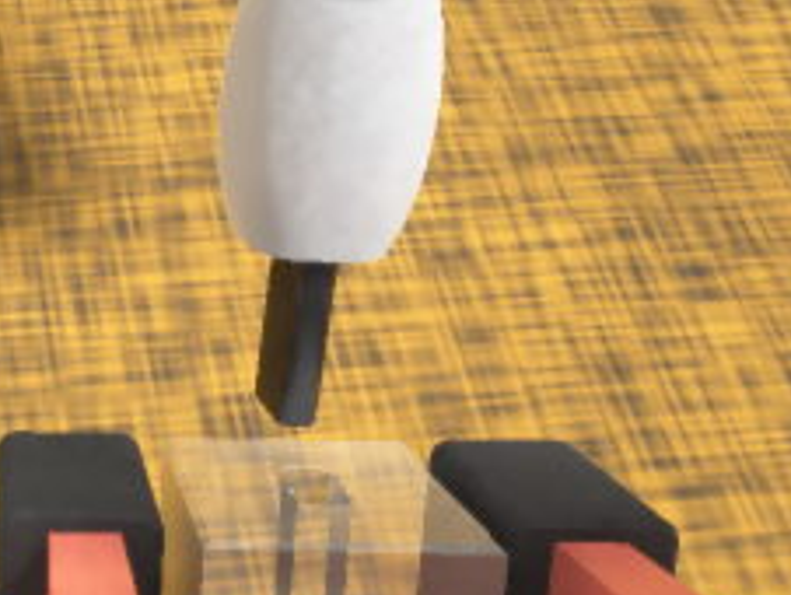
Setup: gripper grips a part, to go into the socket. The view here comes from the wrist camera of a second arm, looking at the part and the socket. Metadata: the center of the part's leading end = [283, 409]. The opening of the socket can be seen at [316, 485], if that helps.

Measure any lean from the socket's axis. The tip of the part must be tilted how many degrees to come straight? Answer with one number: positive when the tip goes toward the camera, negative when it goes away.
+6°
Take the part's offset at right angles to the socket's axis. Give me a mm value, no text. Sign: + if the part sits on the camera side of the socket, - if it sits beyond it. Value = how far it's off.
-11.2
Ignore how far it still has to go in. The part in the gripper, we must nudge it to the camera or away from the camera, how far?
To the camera, 11.2 mm.
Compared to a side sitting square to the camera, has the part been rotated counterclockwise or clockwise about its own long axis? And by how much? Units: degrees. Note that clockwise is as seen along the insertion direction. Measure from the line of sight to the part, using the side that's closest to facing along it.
21° counterclockwise
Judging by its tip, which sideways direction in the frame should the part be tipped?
Right
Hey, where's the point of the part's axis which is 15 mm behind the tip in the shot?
[313, 187]
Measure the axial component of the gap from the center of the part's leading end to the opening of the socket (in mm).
1.5
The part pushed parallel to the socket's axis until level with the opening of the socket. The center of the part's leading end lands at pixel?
[282, 431]
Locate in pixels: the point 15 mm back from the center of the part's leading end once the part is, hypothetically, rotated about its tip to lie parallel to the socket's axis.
[298, 182]
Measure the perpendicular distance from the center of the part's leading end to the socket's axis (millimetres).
11.4
